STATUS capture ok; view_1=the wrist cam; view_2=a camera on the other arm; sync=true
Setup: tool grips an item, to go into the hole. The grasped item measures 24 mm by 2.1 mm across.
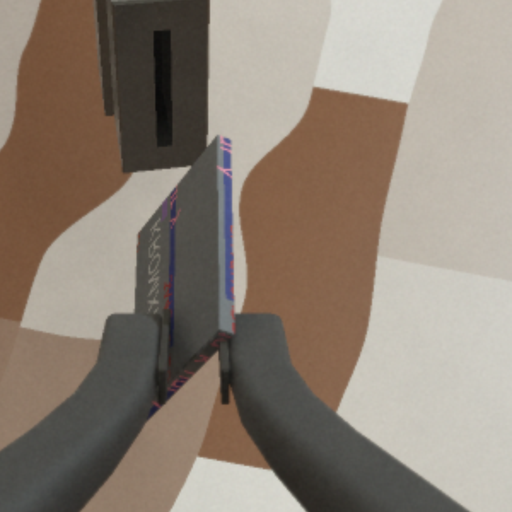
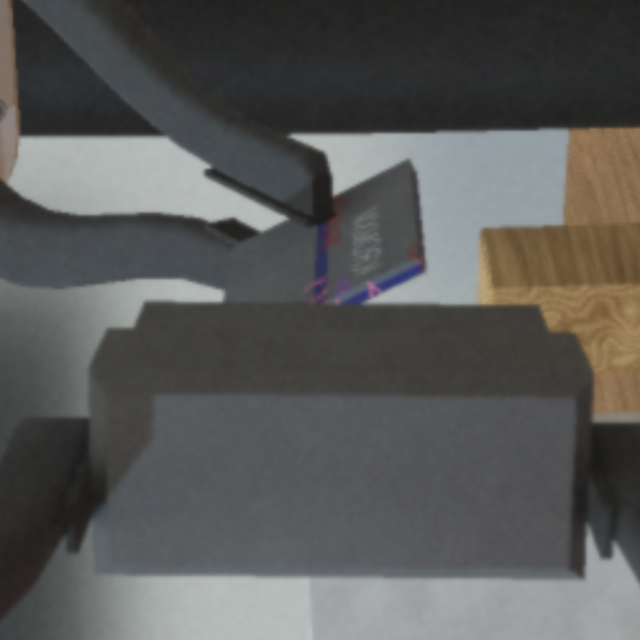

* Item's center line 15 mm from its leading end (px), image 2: (321, 261)
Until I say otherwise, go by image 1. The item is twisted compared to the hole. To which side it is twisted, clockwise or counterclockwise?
Clockwise
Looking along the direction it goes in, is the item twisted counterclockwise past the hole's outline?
No.
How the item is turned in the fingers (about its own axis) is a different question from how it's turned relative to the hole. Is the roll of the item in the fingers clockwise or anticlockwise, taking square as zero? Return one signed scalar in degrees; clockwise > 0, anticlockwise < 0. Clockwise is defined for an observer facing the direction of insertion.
28
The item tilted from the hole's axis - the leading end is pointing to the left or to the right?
Right
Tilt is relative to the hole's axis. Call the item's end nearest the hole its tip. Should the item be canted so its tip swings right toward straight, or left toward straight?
Left
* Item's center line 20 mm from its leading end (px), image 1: (180, 302)
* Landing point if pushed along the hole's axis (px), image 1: (162, 80)
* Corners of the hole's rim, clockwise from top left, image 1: (153, 31), (170, 29), (172, 145), (156, 147)
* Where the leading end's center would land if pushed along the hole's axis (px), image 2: (315, 374)
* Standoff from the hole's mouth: 21.9 mm
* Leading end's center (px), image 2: (319, 314)
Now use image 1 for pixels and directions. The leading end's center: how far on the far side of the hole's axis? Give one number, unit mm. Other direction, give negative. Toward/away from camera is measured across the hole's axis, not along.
-2.3
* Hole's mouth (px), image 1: (163, 91)
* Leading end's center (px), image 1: (182, 187)
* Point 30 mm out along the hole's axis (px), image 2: (341, 296)
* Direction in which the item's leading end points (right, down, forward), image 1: [0.00, -0.79, 0.61]
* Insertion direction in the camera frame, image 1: [-0.15, -0.78, 0.60]
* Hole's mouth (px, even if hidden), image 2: (341, 375)
